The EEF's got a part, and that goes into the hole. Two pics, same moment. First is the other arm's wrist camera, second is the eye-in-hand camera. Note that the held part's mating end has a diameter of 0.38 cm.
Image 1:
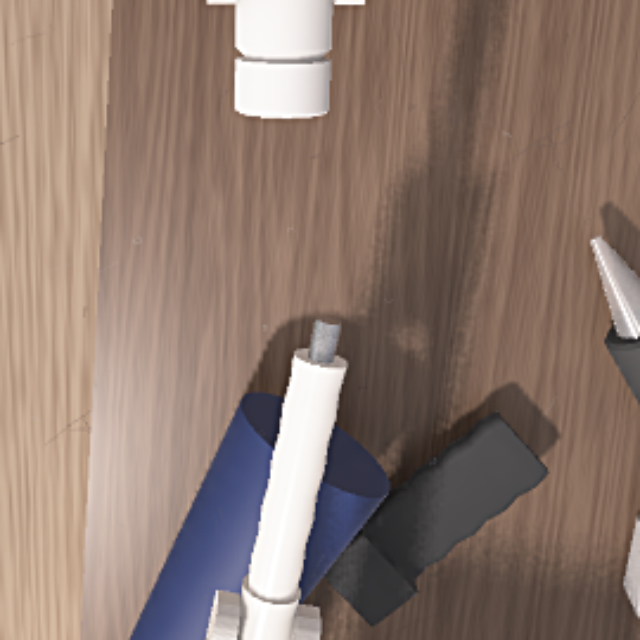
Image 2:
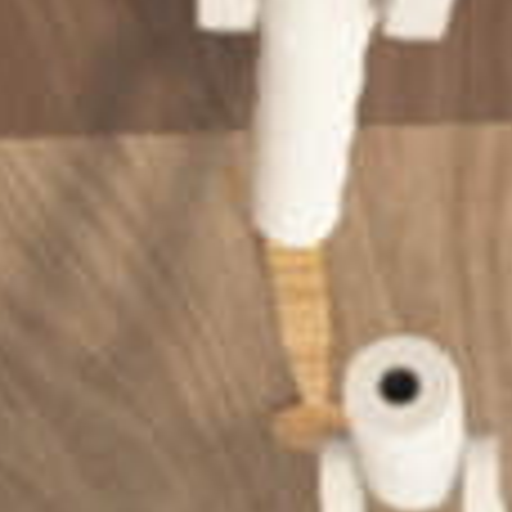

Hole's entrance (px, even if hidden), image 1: [281, 111]
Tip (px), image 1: [328, 320]
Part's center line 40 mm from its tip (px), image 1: [273, 577]
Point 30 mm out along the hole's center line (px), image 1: [276, 330]
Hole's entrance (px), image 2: [399, 386]
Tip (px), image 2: [291, 228]
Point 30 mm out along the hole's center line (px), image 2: [373, 259]
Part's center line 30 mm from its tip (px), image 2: [309, 72]
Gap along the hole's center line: 29.7 mm
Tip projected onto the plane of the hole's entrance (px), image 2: [328, 357]
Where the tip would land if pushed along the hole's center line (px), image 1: [337, 108]
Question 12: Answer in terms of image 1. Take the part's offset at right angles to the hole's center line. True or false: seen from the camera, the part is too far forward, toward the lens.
False
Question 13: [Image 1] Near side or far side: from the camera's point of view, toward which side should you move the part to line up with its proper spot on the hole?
Near side
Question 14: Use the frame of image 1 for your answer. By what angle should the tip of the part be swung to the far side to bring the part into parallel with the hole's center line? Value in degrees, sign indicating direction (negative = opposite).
-5
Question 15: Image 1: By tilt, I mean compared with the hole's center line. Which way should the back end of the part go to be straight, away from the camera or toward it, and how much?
Away from the camera, 5 degrees.
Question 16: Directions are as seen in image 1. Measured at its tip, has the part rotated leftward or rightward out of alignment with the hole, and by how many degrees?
Rightward, 10°
